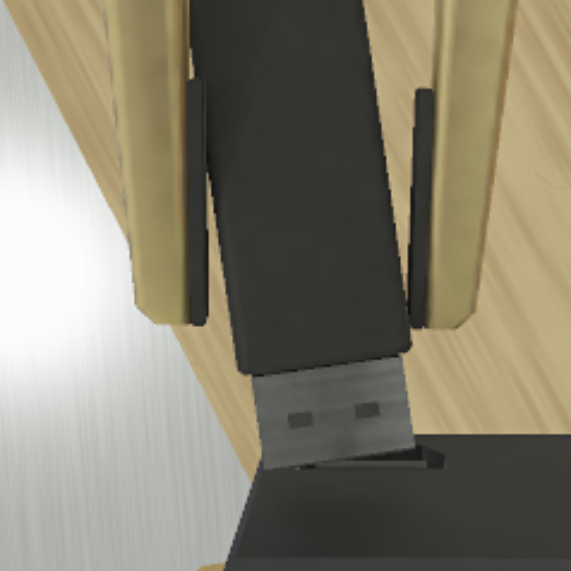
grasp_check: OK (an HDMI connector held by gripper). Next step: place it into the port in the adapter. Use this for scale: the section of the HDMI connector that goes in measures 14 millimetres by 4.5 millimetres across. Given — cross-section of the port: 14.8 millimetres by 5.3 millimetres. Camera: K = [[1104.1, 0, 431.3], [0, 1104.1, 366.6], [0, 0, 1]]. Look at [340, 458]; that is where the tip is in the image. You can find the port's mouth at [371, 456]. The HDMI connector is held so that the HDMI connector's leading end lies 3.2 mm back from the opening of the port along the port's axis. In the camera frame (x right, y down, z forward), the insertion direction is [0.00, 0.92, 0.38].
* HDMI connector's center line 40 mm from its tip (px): [279, 34]
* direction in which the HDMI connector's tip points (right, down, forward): [0.14, 0.99, 0.03]
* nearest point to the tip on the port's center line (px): [370, 428]

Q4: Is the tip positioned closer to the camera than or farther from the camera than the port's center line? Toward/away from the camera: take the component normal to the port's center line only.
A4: closer

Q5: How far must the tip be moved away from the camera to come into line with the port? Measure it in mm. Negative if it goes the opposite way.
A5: 6

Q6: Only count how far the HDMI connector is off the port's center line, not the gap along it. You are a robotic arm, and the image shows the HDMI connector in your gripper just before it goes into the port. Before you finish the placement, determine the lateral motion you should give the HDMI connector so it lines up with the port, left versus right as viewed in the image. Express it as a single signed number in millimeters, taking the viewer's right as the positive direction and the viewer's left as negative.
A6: +3 mm

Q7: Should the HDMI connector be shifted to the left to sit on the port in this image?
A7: No

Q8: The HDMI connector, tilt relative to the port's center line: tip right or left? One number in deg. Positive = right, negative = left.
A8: 6

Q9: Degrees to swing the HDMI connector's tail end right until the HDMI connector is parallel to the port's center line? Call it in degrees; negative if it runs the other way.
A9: 6

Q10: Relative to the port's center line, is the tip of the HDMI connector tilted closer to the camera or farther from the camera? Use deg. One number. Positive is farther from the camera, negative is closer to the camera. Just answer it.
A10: -21

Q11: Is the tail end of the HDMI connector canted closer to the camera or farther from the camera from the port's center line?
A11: farther

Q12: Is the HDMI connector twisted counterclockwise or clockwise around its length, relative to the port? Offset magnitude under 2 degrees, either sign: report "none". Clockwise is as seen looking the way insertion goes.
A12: counterclockwise

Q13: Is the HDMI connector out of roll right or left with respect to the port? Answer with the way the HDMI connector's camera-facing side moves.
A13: right
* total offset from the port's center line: 7 mm
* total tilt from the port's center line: 22 degrees
